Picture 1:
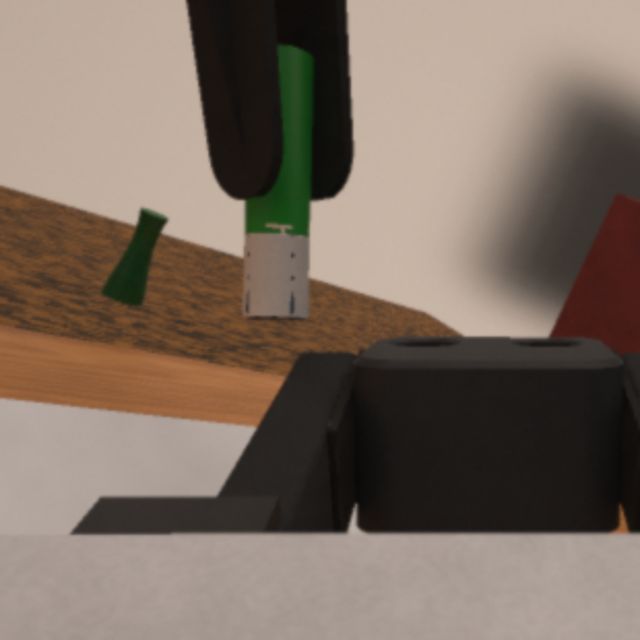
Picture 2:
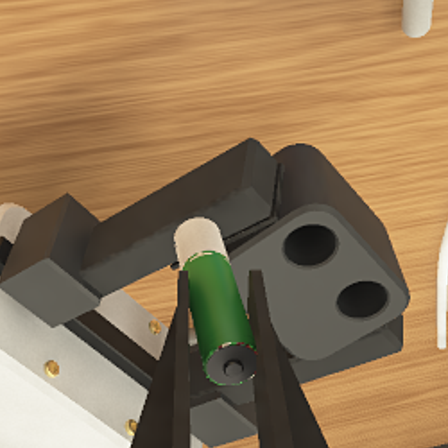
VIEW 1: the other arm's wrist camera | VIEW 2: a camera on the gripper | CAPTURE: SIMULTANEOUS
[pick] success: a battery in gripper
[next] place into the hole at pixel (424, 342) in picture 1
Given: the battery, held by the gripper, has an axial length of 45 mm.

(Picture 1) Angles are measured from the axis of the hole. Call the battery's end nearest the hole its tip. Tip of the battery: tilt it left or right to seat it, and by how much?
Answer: Right by 2°
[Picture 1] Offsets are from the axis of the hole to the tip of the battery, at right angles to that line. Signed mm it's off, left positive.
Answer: 25.6 mm
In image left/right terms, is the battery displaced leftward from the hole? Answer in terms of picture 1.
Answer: Yes
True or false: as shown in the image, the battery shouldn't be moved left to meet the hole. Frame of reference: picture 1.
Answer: True
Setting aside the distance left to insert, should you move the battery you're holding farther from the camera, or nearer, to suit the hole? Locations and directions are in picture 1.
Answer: Farther
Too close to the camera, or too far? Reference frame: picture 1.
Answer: Too close.
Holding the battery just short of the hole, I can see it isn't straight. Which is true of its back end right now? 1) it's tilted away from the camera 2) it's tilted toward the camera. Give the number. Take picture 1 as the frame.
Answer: 1
